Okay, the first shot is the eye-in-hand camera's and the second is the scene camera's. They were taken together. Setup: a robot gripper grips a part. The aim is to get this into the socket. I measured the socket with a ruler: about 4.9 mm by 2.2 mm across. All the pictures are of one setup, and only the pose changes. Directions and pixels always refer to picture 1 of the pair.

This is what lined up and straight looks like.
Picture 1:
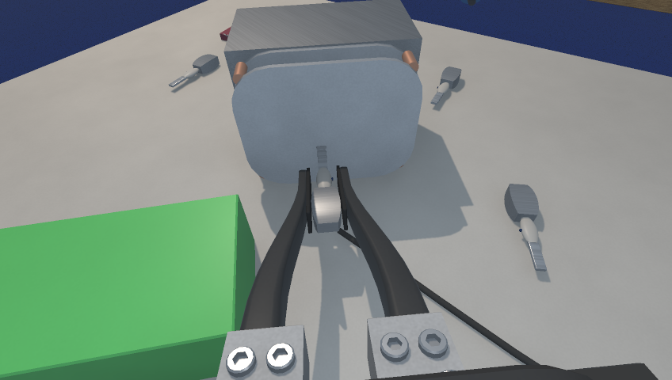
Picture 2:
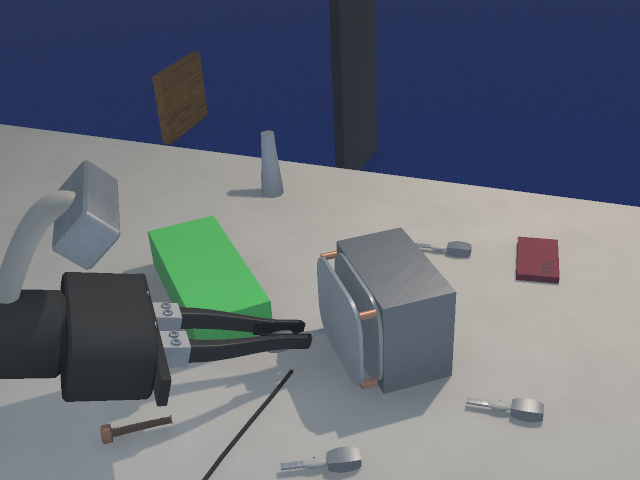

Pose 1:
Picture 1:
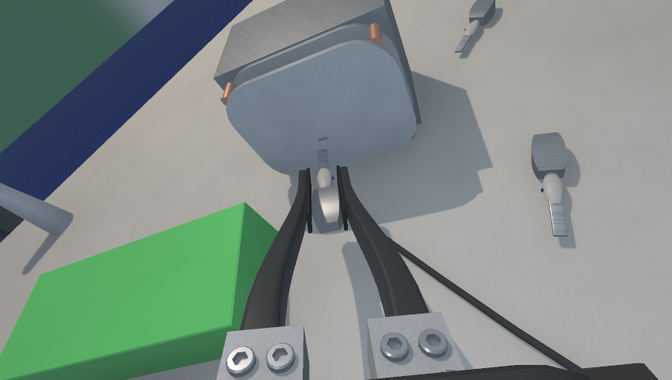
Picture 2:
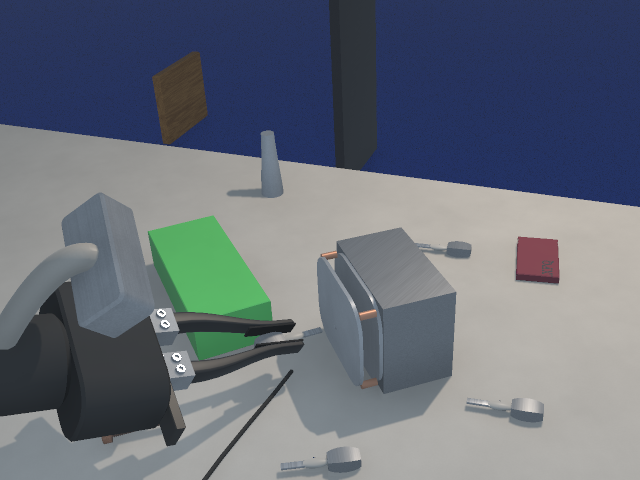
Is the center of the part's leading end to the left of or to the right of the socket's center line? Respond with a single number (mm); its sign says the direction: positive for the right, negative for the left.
-0.2
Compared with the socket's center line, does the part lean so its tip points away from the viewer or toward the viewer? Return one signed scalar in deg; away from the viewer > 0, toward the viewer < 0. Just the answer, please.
6
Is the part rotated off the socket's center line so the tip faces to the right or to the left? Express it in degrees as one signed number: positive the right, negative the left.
-5
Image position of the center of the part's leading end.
[322, 150]

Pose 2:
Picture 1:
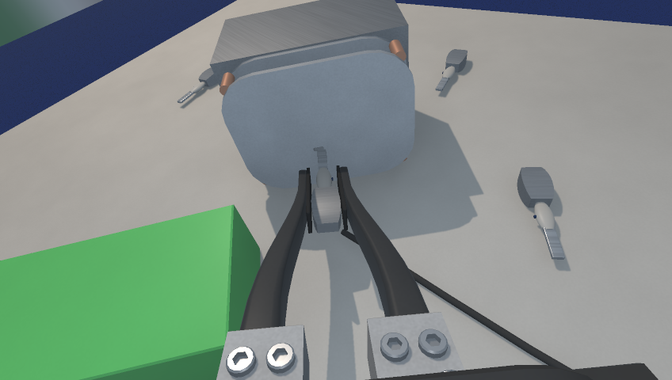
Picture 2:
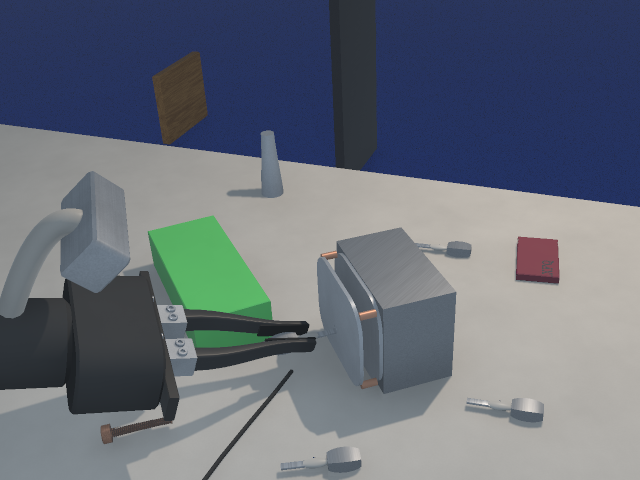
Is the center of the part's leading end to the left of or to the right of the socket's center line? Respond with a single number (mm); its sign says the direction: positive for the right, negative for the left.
1.4
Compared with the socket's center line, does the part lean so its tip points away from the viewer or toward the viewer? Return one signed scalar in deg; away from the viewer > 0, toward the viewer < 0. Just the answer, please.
0
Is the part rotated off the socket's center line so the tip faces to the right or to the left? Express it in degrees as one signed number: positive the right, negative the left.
0
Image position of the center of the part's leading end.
[321, 150]

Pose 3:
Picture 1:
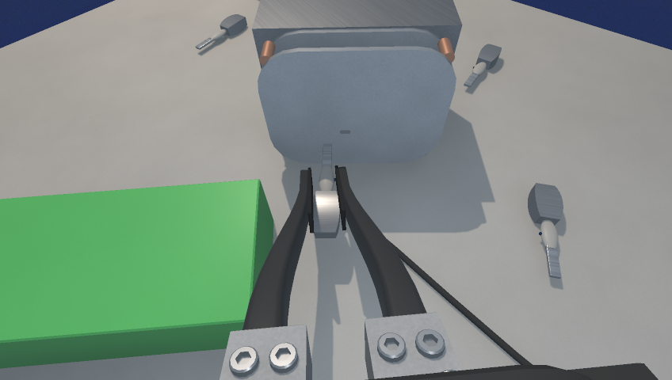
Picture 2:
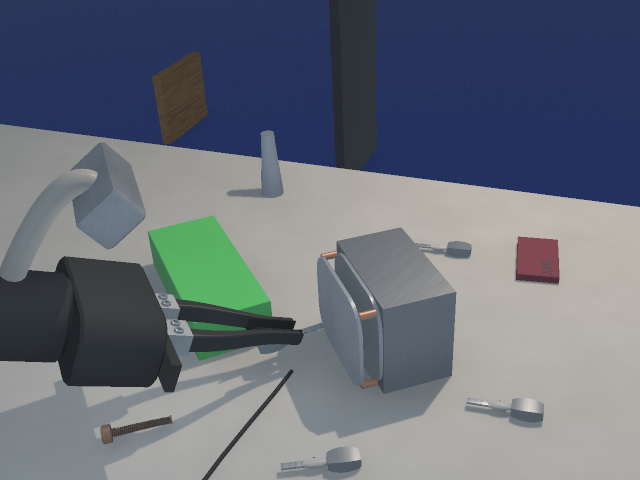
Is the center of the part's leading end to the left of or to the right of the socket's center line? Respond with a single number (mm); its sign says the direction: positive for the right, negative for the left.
-8.4
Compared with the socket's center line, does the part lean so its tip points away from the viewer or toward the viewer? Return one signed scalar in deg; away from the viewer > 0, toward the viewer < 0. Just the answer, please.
-6
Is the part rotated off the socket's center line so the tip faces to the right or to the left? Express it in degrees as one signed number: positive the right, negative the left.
-1
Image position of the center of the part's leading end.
[327, 144]
